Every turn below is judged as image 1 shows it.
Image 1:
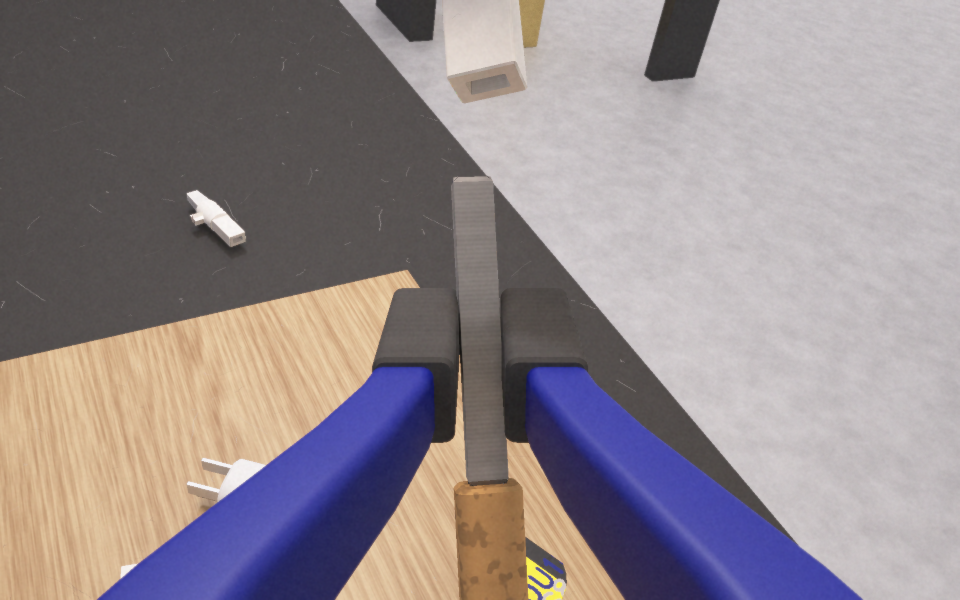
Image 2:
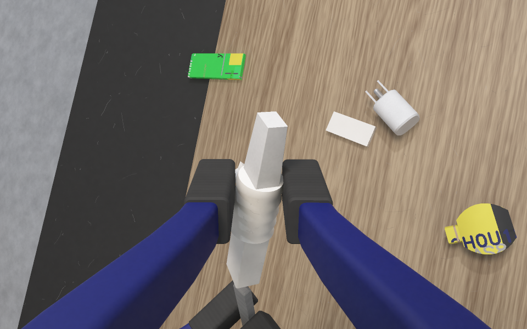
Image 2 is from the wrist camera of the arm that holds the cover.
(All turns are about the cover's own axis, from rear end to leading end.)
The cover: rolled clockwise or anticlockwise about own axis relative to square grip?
clockwise

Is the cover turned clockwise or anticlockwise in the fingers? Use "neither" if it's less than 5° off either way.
clockwise
